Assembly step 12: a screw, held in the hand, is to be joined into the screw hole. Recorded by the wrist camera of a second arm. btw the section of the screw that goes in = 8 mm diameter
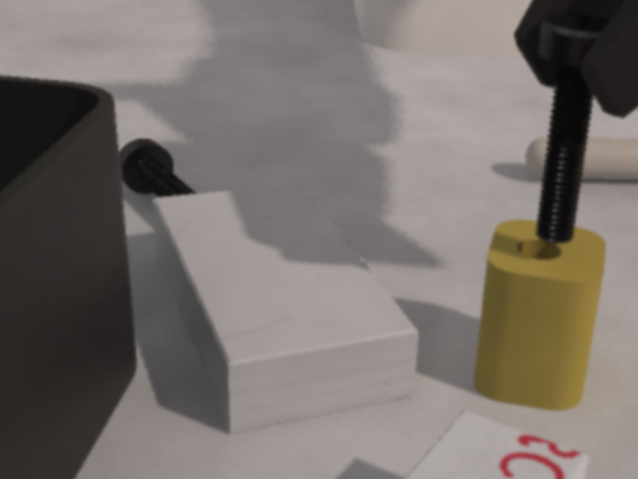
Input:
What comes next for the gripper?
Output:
Move the screw 2.6 mm to the left and 3.4 mm further from the camera. Then slide it straight in.
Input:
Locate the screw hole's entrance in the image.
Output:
x=539, y=249
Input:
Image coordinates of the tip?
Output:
x=554, y=236
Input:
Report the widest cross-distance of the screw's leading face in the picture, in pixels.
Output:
38
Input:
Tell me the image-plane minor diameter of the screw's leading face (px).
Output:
16
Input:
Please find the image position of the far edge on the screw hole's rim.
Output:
x=540, y=239
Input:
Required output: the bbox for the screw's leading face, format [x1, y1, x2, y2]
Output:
[535, 227, 573, 244]
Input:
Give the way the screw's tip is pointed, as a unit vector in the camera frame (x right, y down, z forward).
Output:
[-0.08, 0.88, 0.47]
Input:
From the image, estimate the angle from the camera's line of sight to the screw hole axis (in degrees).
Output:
64
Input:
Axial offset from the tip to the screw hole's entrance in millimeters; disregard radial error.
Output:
5.1 mm
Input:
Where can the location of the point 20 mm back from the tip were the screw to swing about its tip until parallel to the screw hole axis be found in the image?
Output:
x=567, y=142
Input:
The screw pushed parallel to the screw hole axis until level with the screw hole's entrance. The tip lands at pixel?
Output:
x=550, y=258
